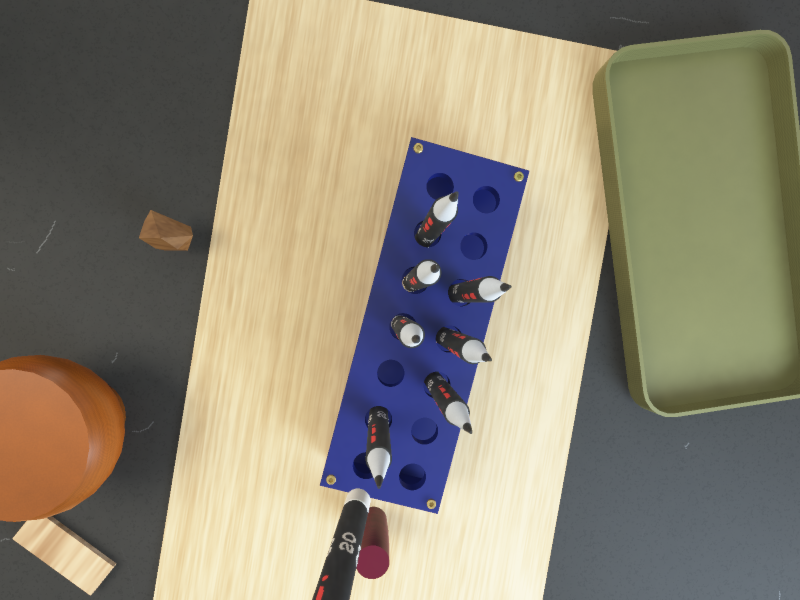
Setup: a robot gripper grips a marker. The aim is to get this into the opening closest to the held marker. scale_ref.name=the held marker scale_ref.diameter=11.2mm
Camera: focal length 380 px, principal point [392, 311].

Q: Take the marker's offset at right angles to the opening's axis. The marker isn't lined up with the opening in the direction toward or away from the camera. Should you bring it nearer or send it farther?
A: Farther

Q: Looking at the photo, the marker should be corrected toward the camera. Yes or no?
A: No

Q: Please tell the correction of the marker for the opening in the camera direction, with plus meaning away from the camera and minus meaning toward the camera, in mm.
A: +1.3 mm

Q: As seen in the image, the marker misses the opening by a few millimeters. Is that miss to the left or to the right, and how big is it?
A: To the left, 2.5 mm

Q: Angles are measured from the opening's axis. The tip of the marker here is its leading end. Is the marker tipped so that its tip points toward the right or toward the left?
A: Its tip points toward the right.
